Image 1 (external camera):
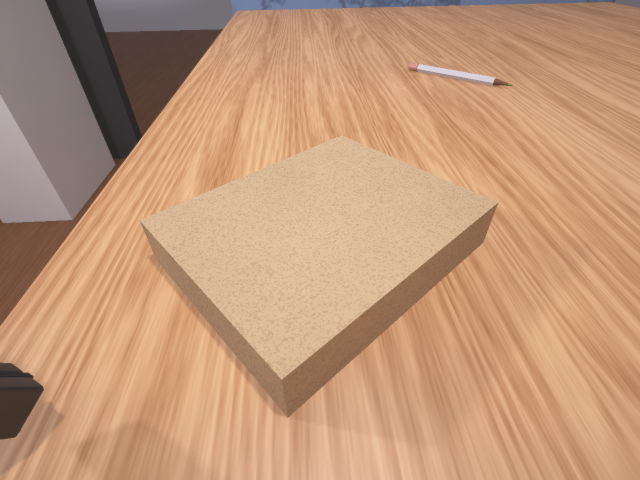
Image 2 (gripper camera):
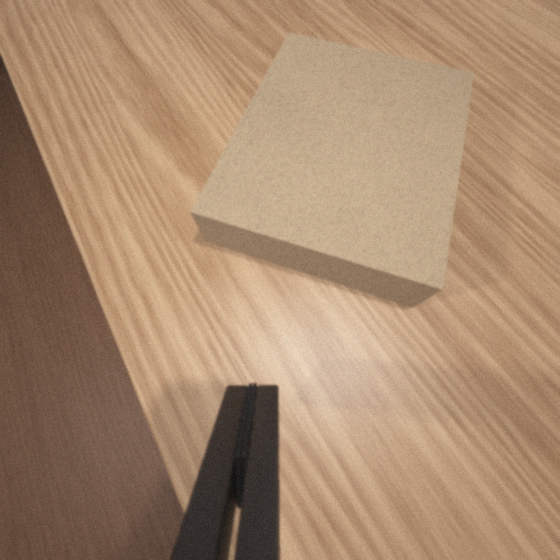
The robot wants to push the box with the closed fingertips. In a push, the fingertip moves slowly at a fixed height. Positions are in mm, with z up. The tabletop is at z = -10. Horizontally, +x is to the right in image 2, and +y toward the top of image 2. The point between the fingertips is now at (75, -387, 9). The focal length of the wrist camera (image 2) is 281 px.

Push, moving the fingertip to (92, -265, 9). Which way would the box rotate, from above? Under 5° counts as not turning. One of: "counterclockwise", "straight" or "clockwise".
clockwise

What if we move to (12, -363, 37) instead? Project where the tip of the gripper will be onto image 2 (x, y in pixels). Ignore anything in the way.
(58, 327)

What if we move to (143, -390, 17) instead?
(435, 412)

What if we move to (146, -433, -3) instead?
(440, 534)
